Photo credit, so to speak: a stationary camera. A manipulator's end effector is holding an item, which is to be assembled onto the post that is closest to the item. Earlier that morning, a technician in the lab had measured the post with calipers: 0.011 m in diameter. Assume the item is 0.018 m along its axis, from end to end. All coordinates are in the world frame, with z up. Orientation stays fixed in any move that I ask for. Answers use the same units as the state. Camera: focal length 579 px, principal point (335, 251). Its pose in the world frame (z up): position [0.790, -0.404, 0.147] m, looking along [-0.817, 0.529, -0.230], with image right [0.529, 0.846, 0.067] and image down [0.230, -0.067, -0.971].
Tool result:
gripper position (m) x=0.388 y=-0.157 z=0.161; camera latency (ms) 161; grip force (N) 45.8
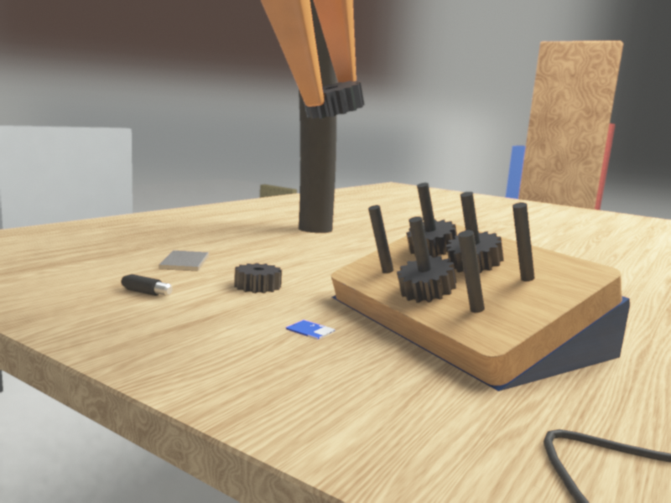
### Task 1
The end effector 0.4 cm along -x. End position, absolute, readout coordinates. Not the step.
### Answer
x=0.384 y=-0.157 z=0.161
